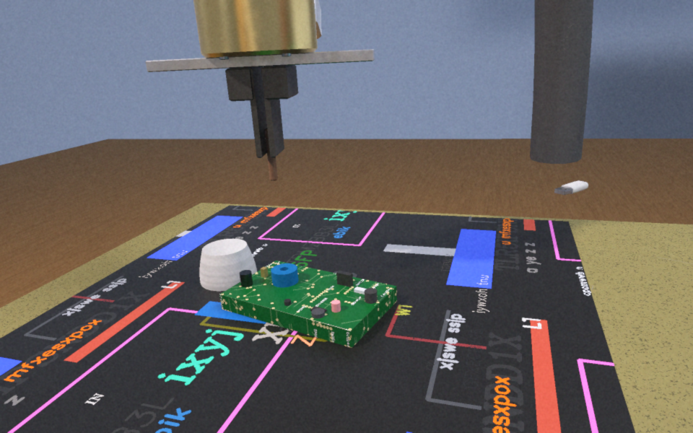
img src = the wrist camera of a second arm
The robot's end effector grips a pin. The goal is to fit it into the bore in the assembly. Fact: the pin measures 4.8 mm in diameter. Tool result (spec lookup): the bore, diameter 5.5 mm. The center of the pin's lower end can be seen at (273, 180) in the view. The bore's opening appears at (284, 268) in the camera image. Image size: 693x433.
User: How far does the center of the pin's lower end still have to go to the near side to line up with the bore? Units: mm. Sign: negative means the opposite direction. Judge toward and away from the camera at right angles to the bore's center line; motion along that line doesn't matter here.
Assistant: -0.1
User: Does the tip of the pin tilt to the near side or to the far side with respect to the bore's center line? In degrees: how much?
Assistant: Hard to tell from this view: somewhere between 4° to the near side and 24° to the far side. A closer look or another angle would help.
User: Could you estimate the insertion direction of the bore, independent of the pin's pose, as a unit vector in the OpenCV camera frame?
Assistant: [0.05, 0.94, 0.33]
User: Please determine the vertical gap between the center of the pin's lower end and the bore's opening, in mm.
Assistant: 59.0
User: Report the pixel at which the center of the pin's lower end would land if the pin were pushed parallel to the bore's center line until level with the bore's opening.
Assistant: (283, 269)
